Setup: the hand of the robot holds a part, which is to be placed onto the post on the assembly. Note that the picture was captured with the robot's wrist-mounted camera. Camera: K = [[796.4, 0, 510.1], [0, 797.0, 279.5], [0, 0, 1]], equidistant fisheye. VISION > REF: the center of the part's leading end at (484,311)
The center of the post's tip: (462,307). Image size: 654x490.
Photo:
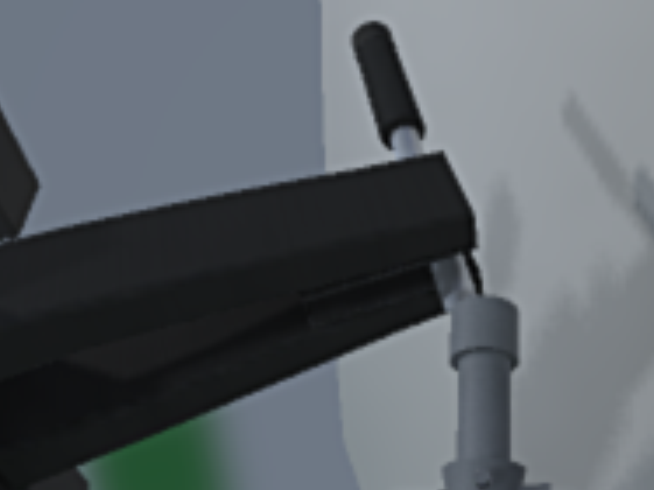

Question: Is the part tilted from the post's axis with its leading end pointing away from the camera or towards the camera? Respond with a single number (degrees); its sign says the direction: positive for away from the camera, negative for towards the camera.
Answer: -7
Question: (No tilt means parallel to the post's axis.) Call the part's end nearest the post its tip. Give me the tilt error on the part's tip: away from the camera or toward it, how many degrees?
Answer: Toward the camera, 7°
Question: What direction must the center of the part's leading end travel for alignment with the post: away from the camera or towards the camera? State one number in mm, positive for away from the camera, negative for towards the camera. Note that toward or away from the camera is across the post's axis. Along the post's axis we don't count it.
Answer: 1.1
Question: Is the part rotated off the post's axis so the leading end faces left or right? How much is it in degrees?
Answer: 18° right
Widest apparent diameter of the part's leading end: 67 px
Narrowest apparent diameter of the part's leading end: 33 px
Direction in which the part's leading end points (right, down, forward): [-0.01, -0.85, 0.52]
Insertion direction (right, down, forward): [-0.29, -0.71, 0.63]
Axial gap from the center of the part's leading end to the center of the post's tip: 3.6 mm
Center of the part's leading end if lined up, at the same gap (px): (467,321)
